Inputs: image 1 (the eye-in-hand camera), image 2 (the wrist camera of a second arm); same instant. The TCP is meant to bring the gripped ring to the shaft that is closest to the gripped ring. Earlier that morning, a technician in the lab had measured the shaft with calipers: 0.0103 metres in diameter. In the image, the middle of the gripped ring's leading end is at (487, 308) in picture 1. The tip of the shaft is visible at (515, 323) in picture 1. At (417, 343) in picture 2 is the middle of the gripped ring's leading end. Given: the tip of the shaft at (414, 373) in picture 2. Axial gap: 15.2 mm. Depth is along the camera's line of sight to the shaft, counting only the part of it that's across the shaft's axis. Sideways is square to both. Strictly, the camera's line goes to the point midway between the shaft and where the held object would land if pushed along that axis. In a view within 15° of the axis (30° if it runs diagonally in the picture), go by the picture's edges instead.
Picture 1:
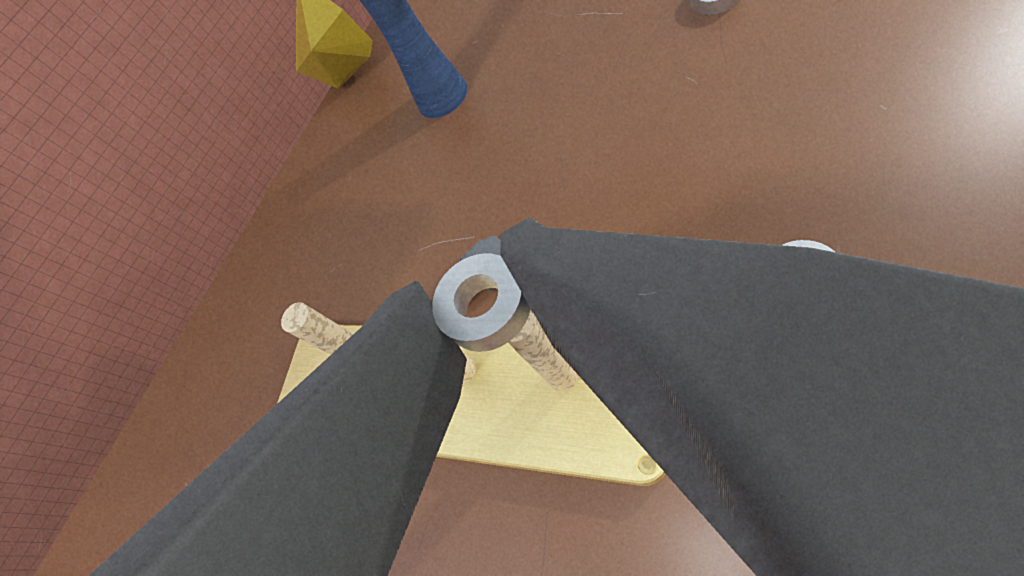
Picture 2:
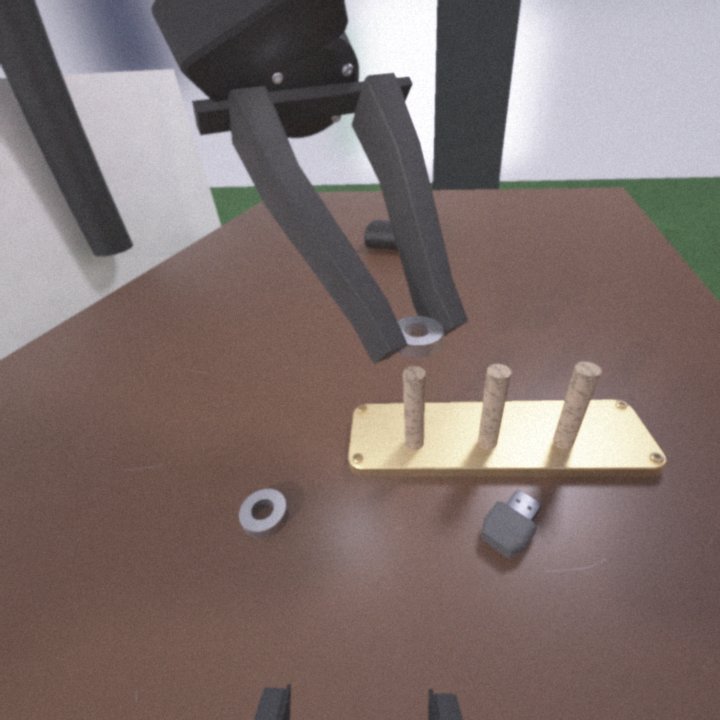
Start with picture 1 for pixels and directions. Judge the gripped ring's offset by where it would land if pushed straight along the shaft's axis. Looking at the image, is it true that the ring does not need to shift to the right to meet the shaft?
No

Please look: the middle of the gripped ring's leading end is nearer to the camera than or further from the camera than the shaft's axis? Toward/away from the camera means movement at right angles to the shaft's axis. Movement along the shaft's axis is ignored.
nearer

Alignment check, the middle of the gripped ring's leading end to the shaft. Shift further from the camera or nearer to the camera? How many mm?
0.6 mm further

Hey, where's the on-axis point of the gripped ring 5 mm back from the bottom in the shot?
(479, 299)

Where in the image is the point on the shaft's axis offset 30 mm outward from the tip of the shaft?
(469, 270)

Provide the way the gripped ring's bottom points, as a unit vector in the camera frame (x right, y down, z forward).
[0.37, 0.45, 0.82]

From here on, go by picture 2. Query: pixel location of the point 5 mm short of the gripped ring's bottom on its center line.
(417, 333)

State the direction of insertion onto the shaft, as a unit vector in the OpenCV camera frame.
[0.09, 0.79, 0.60]

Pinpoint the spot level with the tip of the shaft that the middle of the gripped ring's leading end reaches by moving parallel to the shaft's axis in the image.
(417, 369)

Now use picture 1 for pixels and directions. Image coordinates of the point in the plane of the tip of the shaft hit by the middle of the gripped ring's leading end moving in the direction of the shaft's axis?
(509, 331)
